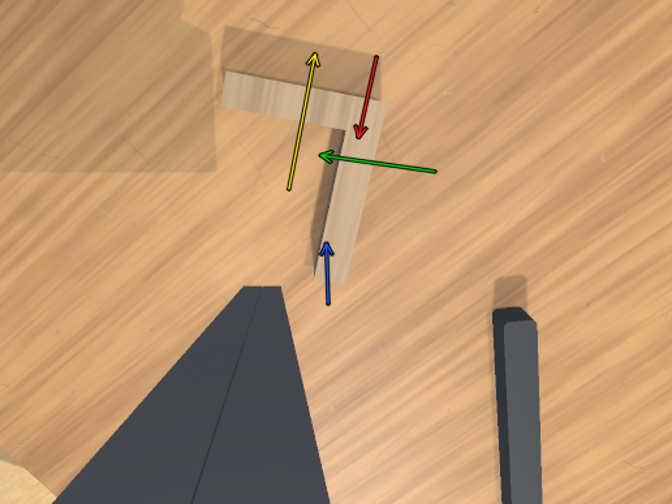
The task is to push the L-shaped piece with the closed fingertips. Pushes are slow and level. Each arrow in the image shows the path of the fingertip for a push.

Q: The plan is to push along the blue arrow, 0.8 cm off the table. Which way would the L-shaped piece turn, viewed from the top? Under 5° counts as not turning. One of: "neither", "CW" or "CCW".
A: neither
